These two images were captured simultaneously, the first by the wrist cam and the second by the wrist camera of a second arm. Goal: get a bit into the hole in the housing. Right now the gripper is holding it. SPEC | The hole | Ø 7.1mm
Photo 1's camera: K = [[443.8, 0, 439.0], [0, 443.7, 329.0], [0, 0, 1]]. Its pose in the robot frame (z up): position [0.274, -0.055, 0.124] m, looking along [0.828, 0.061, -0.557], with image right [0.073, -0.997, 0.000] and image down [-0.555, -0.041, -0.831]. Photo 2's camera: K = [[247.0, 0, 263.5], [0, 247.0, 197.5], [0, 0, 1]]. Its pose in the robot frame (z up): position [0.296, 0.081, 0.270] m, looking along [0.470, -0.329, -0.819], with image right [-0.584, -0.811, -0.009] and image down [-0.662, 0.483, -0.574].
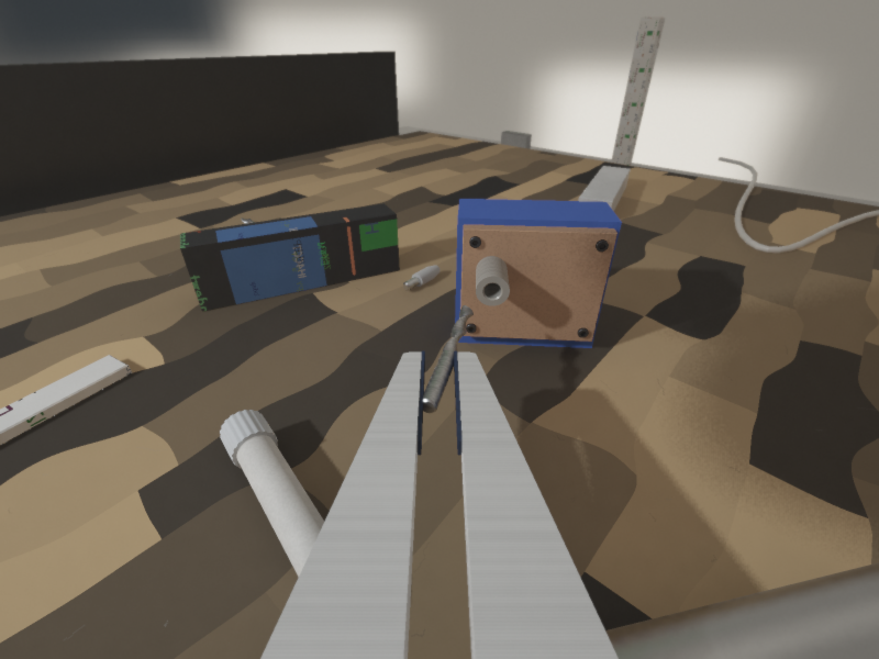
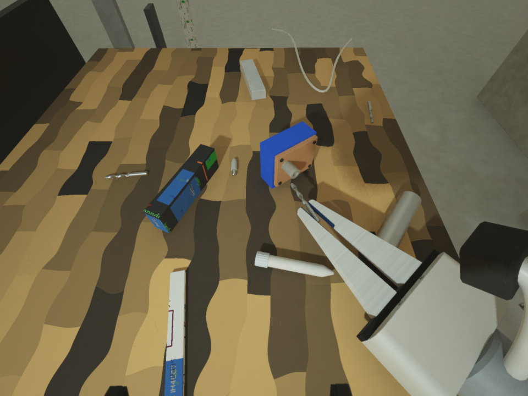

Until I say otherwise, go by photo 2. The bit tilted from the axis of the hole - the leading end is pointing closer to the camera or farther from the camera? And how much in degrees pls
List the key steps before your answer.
If it were straight, the bit would be seen about 64° from end-on
It's seen about 58° from end-on
Its tail end leans 64 - 58 = 6° closer to the camera, so its leading end points farther from the camera
Answer: Farther, 6 degrees
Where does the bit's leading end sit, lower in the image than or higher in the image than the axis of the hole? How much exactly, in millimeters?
Lower, 11.4 mm
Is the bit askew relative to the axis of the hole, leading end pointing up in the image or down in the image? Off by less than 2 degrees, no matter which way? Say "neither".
Up
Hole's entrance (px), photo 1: (492, 291)
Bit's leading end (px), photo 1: (468, 309)
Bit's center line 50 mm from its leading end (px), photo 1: (436, 386)
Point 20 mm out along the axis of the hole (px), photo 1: (494, 317)
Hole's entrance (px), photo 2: (295, 174)
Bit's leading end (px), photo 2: (292, 183)
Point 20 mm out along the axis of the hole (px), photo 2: (306, 184)
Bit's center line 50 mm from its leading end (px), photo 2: (313, 215)
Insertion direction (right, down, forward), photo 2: [-0.58, -0.66, 0.47]
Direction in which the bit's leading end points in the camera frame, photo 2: [-0.43, -0.73, 0.53]
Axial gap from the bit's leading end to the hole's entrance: 5.8 mm
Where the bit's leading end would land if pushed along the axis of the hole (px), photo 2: (289, 181)
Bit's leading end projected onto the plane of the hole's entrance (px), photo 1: (468, 302)
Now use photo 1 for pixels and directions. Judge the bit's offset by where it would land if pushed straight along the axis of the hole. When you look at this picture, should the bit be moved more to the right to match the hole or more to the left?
right
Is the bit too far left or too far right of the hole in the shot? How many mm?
Left, 10.1 mm
